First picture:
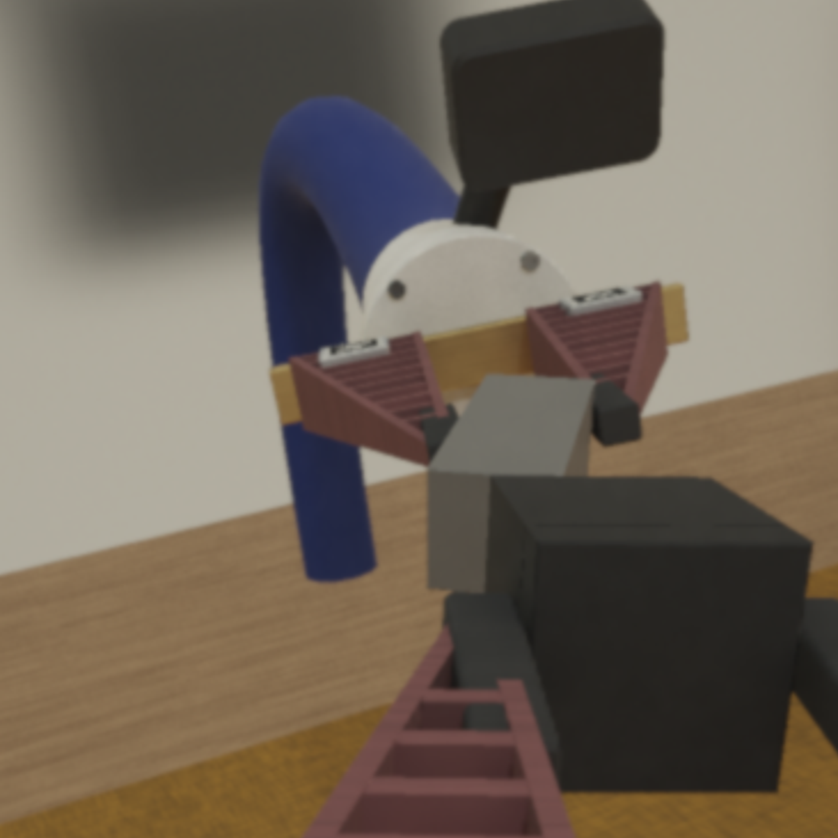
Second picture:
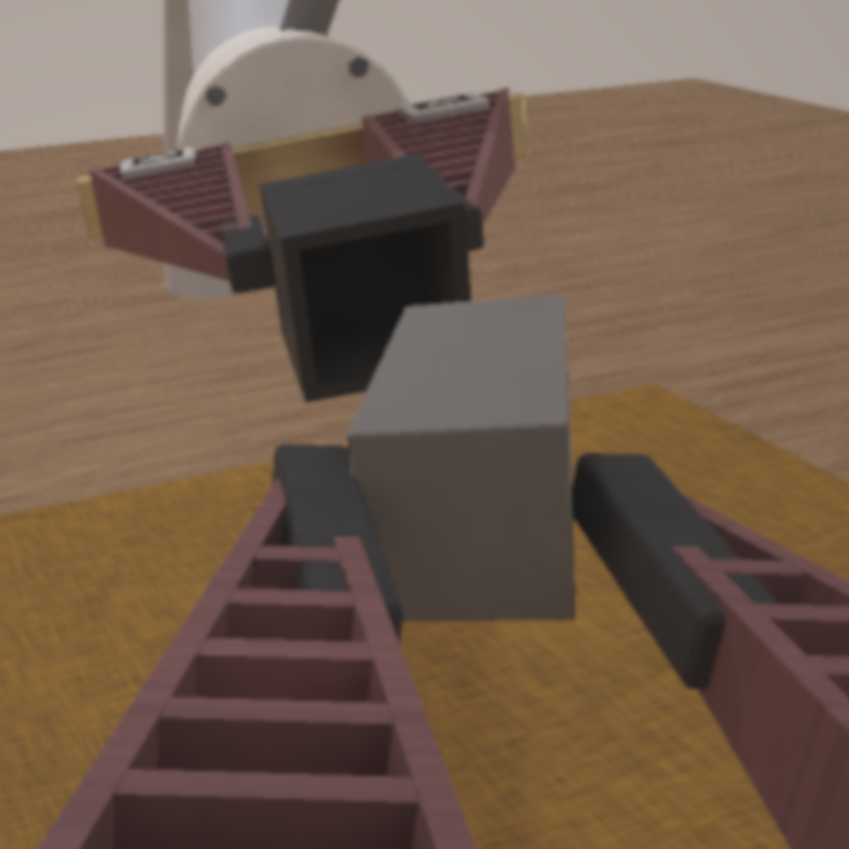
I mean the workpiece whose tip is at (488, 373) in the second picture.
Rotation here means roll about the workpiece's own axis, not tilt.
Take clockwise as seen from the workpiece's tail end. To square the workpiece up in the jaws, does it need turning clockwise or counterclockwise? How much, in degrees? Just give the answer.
11° clockwise
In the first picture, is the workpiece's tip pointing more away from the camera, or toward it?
Toward
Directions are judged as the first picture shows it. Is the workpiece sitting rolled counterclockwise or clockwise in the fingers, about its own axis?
Clockwise
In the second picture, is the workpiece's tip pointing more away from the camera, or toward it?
Away
